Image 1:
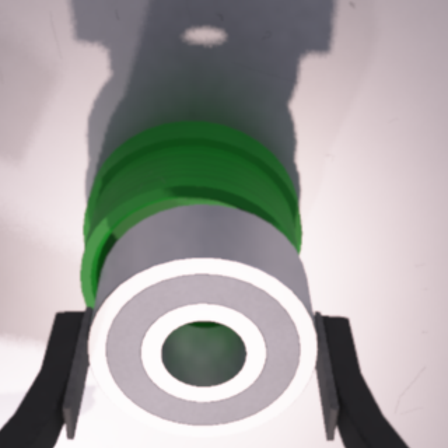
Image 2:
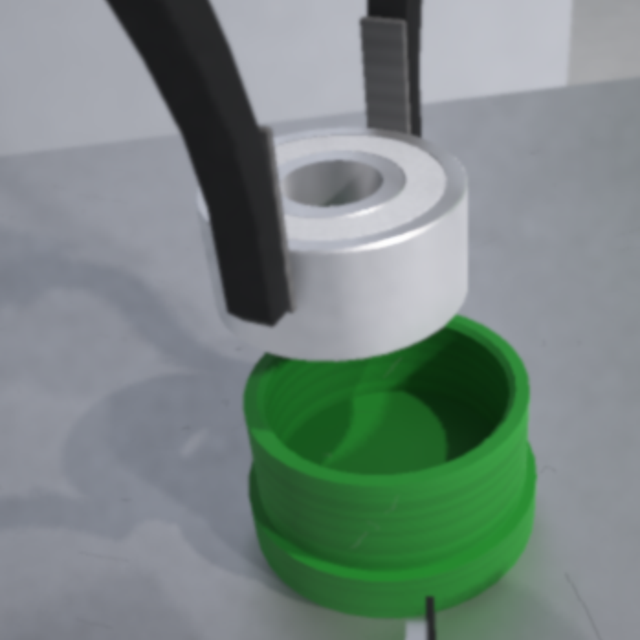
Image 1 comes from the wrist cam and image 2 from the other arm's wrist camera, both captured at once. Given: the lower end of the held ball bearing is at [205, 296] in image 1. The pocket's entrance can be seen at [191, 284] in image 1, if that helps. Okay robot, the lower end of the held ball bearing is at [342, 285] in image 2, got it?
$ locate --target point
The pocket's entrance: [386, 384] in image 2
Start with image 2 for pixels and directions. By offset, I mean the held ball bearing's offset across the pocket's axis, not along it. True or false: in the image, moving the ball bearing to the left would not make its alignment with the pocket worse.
False

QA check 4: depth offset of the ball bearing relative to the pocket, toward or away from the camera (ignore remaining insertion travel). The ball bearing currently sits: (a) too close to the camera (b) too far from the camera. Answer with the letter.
b

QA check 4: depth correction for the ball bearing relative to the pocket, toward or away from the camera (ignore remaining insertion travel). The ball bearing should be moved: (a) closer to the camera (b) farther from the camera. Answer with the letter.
a
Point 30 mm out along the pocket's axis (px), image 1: [188, 371]
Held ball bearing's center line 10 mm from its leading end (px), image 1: [204, 326]
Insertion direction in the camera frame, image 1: [-0.06, -0.57, 0.82]
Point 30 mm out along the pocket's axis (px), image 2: [375, 230]
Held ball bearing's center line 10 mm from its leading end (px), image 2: [336, 231]
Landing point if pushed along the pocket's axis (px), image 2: [350, 364]
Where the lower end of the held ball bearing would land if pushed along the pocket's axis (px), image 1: [206, 252]

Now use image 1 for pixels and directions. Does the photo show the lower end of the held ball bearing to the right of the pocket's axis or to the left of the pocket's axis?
Right

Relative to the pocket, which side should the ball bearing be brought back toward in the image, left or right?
Left
